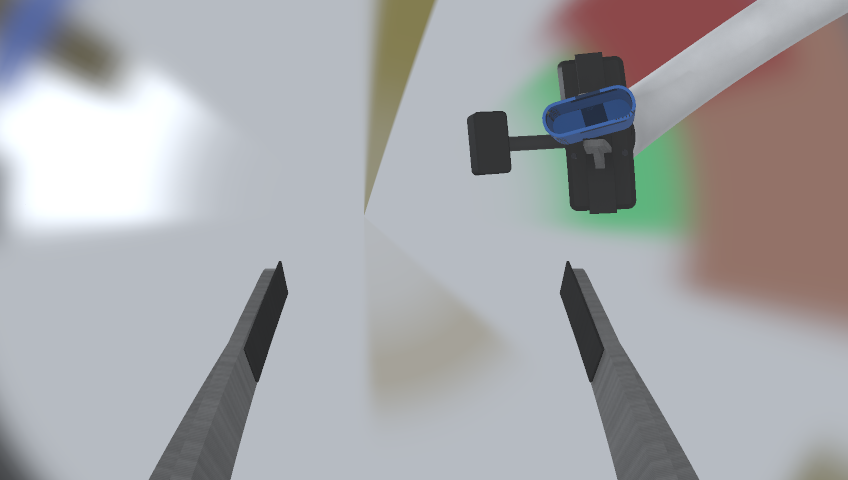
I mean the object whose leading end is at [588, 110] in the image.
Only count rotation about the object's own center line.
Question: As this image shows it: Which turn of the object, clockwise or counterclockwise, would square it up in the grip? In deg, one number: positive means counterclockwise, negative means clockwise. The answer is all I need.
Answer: -10.9
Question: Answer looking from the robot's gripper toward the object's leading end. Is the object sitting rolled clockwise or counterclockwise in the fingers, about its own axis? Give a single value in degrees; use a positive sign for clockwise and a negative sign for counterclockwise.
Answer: +10.9
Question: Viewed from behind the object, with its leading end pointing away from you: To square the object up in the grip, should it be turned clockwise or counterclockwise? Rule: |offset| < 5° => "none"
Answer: Counterclockwise
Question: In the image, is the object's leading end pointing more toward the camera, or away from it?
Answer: Toward
